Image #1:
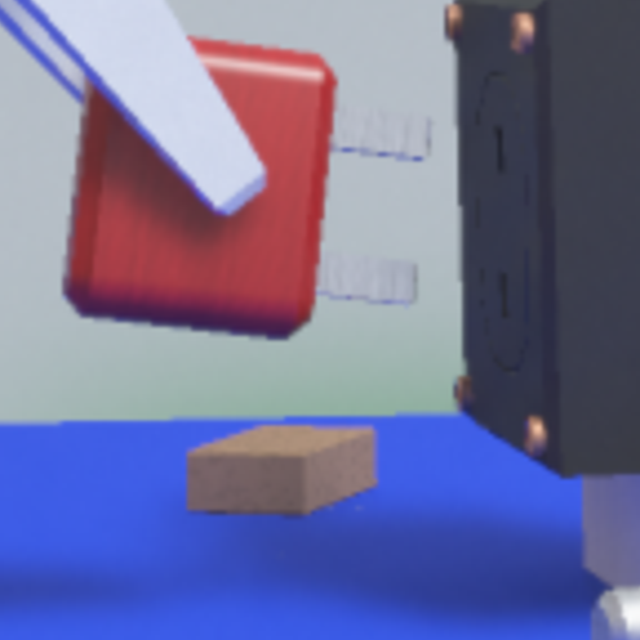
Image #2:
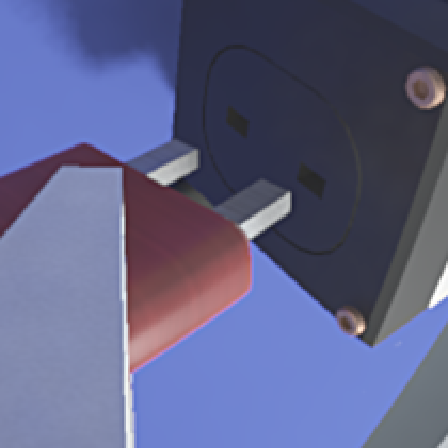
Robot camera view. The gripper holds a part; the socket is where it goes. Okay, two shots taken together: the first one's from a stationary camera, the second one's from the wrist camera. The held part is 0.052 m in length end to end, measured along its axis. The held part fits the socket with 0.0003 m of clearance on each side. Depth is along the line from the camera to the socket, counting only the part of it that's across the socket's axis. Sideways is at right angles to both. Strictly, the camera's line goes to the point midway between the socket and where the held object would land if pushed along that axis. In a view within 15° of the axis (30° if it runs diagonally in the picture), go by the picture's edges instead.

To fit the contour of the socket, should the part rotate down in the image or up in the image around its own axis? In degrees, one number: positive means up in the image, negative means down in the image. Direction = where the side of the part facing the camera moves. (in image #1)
-10
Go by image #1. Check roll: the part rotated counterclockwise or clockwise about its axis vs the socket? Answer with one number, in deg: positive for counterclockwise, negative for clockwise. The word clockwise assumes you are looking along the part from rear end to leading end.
10
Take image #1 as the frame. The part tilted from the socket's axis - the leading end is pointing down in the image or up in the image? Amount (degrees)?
9° down
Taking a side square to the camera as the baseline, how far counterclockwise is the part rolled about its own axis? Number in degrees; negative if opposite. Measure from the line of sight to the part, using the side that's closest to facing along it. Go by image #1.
7
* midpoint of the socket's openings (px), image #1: (502, 222)
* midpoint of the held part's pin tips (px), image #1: (421, 211)
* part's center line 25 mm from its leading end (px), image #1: (258, 191)
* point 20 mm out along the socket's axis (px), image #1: (372, 228)
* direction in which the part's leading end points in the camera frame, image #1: [0.97, 0.12, 0.20]
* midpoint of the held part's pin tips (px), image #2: (229, 172)
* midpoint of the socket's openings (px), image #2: (272, 150)
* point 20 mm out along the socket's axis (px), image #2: (187, 183)
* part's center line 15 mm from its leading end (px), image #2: (168, 206)
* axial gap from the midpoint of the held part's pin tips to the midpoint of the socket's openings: 12.2 mm
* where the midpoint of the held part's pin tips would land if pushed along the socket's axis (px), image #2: (280, 151)
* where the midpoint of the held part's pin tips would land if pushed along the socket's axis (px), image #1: (500, 207)
